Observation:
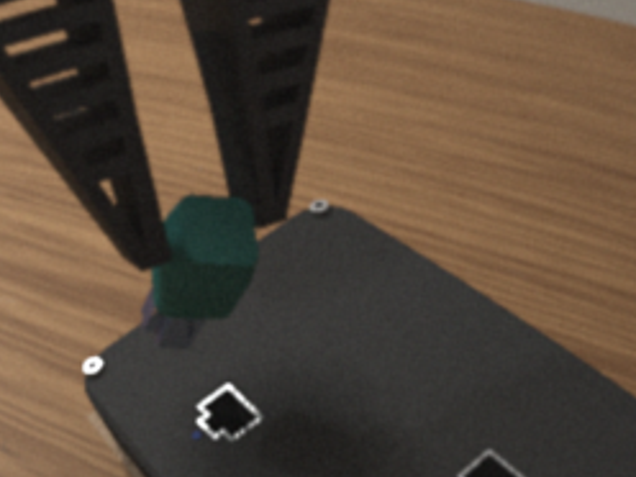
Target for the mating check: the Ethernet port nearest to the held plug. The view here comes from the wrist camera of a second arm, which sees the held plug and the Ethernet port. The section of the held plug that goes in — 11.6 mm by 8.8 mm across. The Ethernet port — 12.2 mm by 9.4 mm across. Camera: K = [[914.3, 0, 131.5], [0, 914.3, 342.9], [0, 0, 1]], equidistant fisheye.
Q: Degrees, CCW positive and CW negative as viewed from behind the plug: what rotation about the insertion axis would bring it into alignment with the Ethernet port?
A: 27°
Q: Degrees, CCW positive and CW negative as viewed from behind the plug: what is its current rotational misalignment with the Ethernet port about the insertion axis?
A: -27°
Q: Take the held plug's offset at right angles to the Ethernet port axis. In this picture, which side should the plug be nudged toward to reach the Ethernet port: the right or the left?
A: It should be nudged toward the right.
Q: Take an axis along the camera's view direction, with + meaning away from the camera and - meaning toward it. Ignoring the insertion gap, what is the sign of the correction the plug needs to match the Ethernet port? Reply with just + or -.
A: -
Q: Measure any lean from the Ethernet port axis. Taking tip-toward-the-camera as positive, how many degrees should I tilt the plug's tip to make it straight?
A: 29 degrees
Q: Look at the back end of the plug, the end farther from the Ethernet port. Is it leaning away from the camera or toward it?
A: Toward it
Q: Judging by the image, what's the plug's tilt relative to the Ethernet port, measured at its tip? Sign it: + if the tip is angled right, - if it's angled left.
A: -25°
